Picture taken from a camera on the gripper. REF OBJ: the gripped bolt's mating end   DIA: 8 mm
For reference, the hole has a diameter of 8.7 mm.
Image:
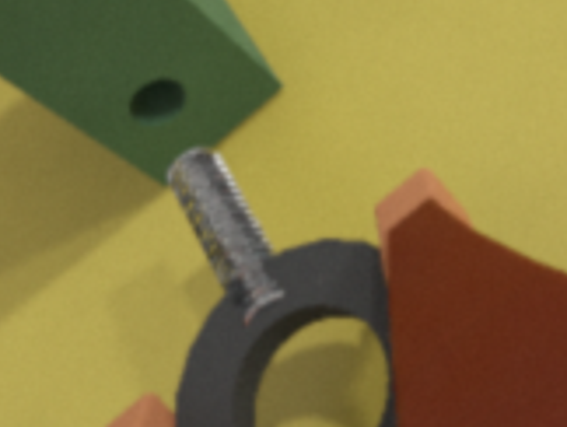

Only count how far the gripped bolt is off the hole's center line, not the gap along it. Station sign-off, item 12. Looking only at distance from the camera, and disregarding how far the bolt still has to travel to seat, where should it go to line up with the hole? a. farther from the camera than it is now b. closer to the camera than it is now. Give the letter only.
a

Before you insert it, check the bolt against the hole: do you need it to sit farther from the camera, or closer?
Farther

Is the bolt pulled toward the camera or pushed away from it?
pulled
